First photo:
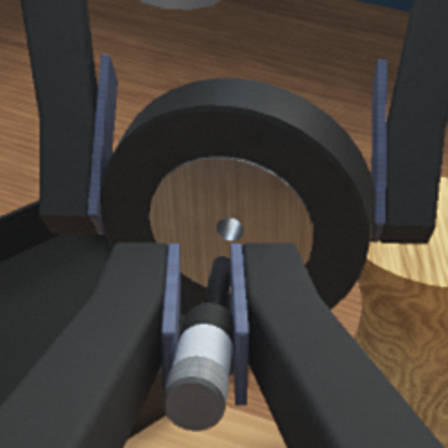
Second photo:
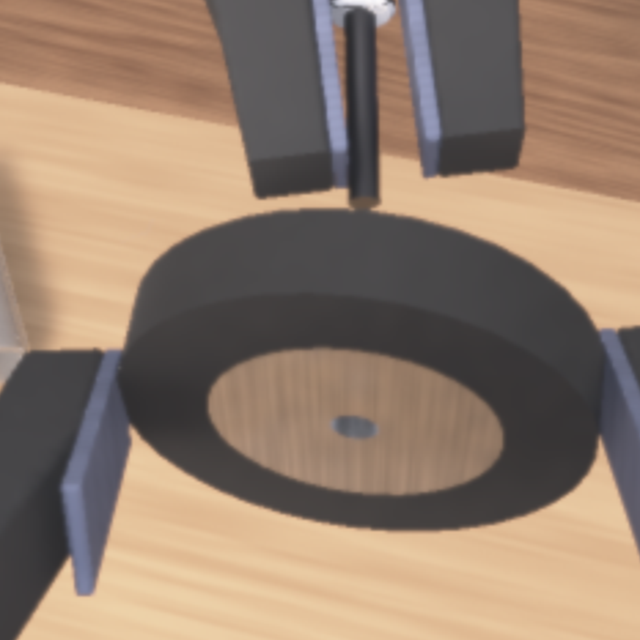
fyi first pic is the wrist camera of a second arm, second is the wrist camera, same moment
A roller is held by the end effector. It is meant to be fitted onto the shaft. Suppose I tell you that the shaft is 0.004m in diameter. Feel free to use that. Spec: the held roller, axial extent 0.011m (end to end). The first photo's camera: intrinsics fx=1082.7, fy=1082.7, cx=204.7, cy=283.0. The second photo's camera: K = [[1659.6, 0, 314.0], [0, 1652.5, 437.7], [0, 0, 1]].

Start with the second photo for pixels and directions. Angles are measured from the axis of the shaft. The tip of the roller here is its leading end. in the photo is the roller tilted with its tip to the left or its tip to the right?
right
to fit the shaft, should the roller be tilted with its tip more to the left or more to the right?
left
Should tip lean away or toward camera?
toward
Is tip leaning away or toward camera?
away
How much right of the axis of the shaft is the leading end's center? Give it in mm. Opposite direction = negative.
-0.1
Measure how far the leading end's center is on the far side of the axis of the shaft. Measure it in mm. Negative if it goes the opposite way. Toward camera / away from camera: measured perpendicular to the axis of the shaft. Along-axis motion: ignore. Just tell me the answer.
-0.3
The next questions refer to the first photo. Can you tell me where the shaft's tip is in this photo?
[222, 266]
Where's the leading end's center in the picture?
[230, 229]
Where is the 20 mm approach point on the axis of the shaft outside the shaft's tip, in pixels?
[230, 226]
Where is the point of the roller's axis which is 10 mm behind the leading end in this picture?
[241, 200]
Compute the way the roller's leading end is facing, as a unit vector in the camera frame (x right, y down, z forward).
[-0.24, 0.62, -0.75]
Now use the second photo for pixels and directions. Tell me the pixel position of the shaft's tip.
[364, 203]
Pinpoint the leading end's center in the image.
[367, 344]
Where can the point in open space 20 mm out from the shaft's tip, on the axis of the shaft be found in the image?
[368, 365]
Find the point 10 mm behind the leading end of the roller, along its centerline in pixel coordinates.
[355, 418]
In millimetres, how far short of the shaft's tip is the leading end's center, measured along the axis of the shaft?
17.5 mm
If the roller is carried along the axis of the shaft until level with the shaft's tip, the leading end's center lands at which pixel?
[364, 202]
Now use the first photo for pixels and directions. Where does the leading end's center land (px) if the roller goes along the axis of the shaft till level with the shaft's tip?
[222, 264]
